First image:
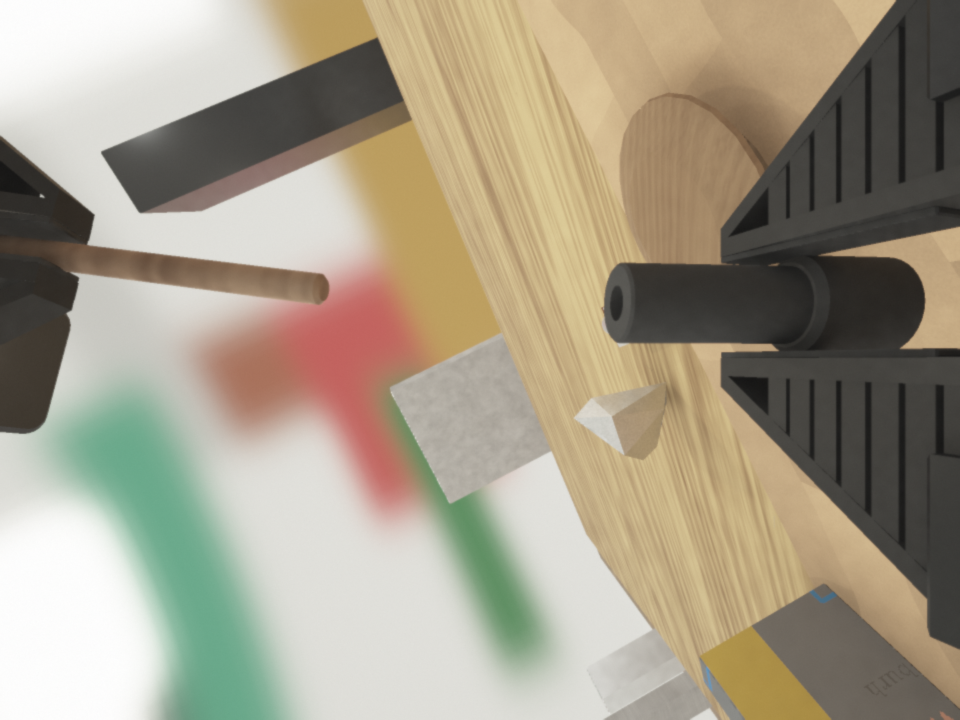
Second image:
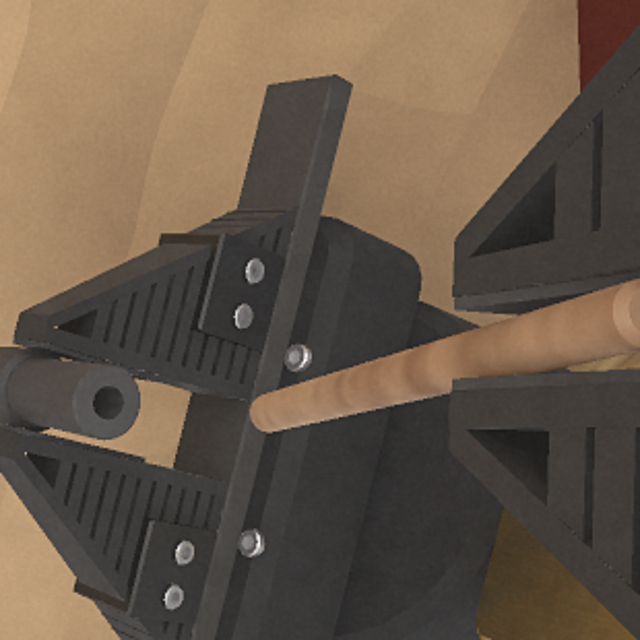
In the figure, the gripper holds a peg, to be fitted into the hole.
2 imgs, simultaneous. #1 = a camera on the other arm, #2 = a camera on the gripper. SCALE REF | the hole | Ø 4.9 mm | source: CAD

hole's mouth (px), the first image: [616, 303]
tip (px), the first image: [324, 289]
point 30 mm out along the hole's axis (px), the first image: [393, 300]
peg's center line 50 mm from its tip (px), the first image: [6, 249]
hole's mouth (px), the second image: [108, 402]
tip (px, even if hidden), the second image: [266, 413]
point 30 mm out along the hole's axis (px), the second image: [228, 422]
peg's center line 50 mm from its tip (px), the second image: [590, 328]
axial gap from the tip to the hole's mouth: 39 mm
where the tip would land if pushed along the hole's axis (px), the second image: [100, 389]
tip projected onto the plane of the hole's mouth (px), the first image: [611, 293]
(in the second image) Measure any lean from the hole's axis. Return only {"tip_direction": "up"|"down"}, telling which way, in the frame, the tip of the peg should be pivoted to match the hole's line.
{"tip_direction": "up"}
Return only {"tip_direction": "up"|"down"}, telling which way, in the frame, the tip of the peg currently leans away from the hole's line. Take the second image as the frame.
{"tip_direction": "down"}
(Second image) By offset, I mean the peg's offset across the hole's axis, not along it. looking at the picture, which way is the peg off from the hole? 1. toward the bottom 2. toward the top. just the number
2
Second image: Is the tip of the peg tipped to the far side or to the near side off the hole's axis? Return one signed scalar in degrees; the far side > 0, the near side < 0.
14
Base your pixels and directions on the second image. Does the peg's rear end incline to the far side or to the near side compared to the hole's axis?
near side
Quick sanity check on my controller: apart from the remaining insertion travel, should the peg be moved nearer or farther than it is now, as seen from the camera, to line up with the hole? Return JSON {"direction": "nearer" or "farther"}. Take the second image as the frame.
{"direction": "farther"}
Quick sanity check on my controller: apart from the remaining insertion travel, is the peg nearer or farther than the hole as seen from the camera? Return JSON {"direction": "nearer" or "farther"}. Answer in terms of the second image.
{"direction": "nearer"}
